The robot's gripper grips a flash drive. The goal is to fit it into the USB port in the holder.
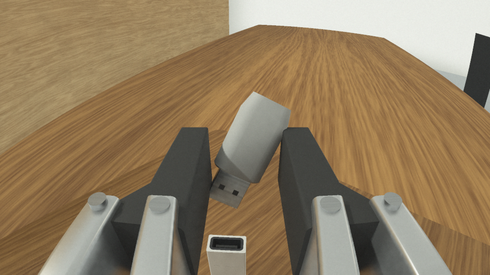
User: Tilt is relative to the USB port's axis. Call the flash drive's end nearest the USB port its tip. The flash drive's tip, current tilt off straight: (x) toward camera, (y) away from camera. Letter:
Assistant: x

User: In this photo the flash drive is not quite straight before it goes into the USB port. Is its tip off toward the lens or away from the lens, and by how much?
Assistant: Toward the lens, 16°

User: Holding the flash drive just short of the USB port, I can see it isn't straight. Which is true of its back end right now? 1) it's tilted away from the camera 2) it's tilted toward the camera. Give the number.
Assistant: 1

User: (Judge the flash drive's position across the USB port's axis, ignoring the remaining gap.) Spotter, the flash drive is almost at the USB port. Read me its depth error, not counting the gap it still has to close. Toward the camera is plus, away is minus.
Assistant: +2.9 mm

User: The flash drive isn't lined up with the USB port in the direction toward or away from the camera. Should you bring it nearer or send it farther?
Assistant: Farther

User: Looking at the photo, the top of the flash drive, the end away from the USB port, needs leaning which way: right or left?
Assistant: left

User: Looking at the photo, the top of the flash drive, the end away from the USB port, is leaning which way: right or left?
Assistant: right

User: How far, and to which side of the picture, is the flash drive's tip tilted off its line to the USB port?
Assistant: 28° to the left
